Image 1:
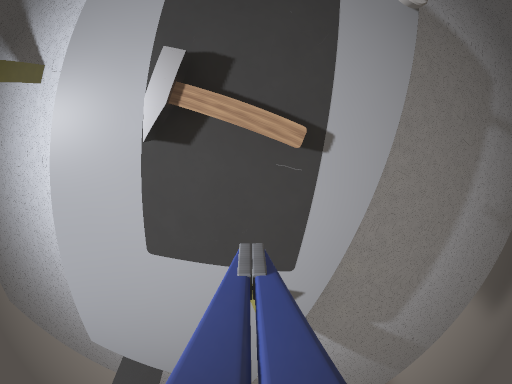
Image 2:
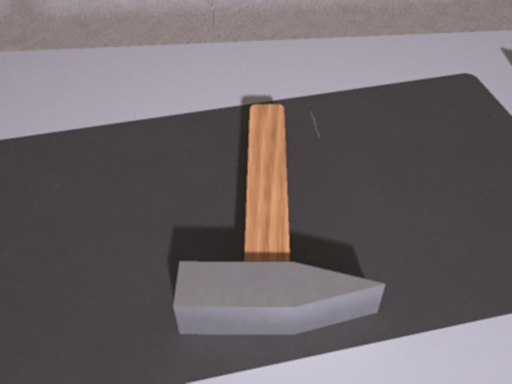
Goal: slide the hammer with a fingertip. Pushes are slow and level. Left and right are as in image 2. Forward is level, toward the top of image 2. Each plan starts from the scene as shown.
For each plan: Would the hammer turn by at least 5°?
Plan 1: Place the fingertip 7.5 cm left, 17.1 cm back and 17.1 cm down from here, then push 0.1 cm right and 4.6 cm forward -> No.
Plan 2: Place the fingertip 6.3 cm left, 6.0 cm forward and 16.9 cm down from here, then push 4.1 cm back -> No.
